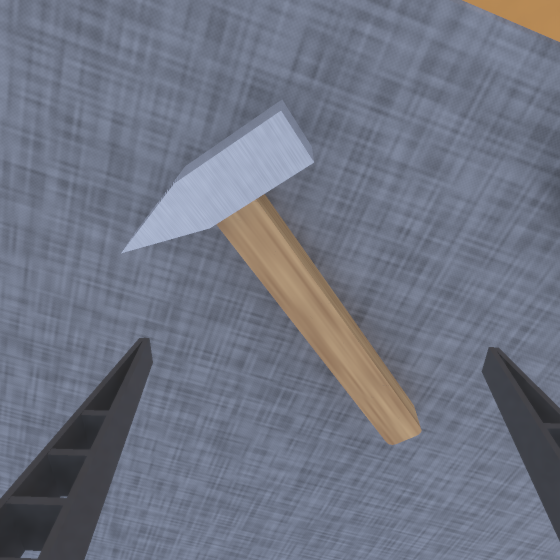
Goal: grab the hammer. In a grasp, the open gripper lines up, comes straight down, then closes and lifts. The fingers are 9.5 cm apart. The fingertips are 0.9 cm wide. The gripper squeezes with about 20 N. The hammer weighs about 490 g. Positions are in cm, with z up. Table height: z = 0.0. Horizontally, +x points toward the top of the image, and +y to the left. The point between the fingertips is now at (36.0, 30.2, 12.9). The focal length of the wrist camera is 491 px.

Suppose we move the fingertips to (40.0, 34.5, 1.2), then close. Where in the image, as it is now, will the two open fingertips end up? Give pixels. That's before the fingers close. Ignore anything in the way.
(108, 117) and (318, 122)

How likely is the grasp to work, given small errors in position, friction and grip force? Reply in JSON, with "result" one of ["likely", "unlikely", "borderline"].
{"result": "unlikely"}

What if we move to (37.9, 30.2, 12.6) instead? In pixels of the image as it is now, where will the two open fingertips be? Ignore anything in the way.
(144, 287) and (496, 296)
